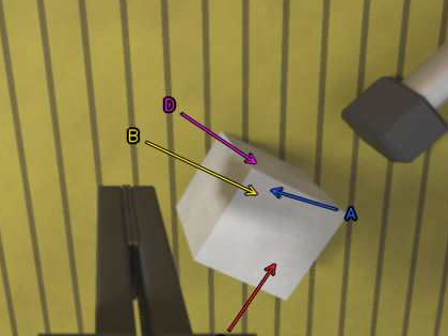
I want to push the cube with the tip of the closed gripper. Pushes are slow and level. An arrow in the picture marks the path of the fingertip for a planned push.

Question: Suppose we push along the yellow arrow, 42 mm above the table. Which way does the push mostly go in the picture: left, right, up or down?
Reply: right

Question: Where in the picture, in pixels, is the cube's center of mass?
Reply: (251, 210)

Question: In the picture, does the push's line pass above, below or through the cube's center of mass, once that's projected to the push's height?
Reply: Above it

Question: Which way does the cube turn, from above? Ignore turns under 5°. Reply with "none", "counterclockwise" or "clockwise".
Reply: clockwise
